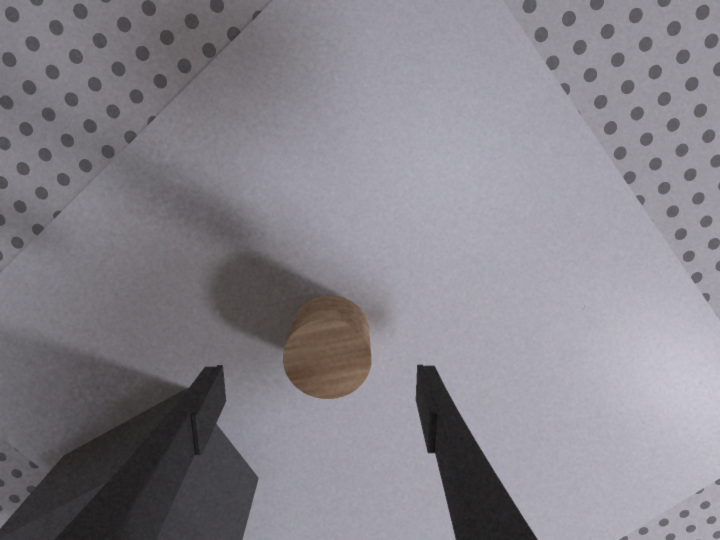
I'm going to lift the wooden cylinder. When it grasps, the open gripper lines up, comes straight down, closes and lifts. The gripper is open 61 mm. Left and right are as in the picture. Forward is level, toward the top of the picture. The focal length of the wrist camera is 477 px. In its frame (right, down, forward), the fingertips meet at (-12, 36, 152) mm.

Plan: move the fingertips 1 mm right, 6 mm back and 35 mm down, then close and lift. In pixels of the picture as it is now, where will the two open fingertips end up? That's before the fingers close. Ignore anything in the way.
(252, 350) and (407, 350)

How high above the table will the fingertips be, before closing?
15 mm

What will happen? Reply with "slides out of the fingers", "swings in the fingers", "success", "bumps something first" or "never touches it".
success
